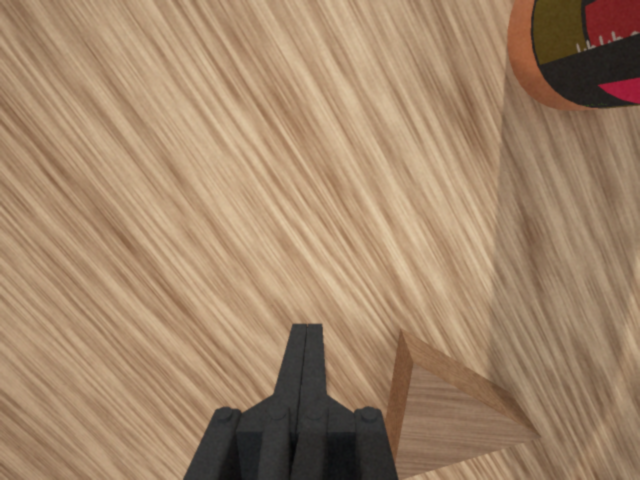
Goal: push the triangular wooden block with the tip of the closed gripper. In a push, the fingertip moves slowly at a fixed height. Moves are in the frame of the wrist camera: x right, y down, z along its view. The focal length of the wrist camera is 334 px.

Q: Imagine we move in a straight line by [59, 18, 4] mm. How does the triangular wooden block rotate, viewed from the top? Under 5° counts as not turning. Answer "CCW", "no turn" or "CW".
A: CW
